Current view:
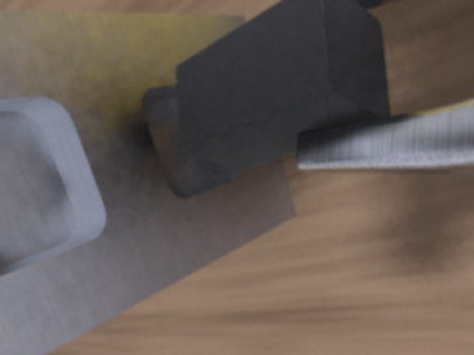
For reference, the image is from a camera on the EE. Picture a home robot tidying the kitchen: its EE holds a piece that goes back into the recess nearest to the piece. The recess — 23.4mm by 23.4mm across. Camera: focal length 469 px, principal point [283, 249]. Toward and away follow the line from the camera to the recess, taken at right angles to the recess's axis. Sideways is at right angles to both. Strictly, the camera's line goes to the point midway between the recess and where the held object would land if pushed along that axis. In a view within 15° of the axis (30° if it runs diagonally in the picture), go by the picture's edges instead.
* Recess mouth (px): [196, 138]
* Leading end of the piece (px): [214, 119]
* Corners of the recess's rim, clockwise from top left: [136, 89], [216, 79], [244, 176], [173, 203]
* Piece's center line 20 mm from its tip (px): [286, 85]
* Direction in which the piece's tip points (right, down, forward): [-0.76, 0.13, 0.64]
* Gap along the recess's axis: 7.2 mm
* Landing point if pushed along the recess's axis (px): [191, 126]
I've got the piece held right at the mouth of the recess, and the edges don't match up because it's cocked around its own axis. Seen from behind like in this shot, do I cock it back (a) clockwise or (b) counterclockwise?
b
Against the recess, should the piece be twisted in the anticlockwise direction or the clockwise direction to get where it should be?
anticlockwise
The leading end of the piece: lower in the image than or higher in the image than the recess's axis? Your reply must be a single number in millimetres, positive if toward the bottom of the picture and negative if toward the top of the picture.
-2.6
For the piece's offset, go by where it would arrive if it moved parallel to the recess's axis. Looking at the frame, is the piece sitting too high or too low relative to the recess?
Too high
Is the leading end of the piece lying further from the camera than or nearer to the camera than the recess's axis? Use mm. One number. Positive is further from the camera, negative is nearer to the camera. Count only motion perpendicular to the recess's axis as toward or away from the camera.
-0.3
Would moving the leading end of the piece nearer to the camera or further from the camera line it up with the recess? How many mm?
0.3 mm further
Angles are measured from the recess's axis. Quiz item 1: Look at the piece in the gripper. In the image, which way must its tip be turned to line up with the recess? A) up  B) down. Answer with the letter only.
A
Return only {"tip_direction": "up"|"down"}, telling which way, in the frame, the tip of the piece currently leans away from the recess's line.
{"tip_direction": "down"}
